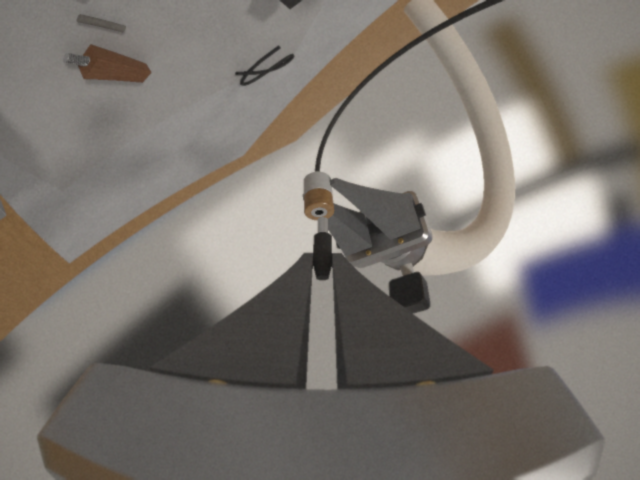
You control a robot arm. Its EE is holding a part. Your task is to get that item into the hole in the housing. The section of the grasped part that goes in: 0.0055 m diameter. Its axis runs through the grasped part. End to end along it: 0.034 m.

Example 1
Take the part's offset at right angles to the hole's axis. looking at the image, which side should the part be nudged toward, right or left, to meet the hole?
left

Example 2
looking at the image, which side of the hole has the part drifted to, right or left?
right

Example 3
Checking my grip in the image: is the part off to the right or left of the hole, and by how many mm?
Right, 2 mm

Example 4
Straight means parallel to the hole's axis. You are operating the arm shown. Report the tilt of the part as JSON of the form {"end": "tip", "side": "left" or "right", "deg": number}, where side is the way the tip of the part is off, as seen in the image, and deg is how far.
{"end": "tip", "side": "right", "deg": 3}

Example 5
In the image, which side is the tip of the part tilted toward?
Right

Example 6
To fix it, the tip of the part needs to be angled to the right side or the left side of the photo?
It needs to be angled to the left side.

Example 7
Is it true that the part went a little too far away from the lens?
No

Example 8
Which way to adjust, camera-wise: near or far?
Far.
